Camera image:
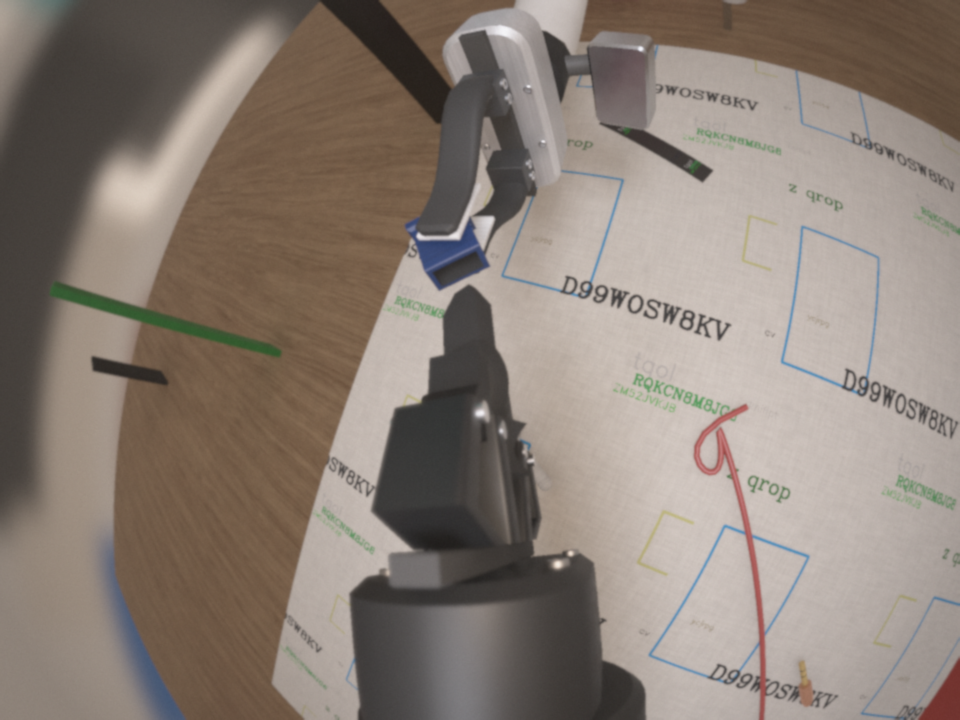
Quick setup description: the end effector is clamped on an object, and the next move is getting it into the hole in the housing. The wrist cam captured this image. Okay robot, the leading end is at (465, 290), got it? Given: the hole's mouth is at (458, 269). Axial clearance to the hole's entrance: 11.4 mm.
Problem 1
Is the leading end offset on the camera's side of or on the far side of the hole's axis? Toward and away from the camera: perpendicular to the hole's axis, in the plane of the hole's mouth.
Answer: Camera's side
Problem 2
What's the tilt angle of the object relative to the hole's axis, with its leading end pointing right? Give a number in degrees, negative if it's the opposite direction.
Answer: +14
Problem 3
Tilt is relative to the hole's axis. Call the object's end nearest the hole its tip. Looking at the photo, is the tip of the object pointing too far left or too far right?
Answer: It's pointing too far right.
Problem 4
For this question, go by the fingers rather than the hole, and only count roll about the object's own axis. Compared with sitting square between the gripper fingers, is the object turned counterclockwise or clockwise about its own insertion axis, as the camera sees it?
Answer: Counterclockwise
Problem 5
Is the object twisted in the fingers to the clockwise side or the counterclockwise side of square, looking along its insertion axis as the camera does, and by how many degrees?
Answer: the counterclockwise side, 26 degrees
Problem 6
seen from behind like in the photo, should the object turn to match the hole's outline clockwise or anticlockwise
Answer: clockwise
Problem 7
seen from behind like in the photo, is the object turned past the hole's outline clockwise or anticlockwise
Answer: anticlockwise
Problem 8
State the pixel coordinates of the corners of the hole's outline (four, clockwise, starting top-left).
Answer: (431, 272), (476, 250), (484, 266), (442, 286)
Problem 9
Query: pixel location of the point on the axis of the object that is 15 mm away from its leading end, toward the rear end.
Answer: (467, 327)
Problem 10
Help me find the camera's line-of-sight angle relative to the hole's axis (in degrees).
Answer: 48
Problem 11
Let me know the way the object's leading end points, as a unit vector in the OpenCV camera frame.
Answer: [-0.07, -0.89, 0.46]
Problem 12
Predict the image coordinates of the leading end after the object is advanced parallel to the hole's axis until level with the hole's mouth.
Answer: (455, 267)
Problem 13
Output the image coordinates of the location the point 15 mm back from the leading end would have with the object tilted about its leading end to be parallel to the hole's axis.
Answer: (478, 324)
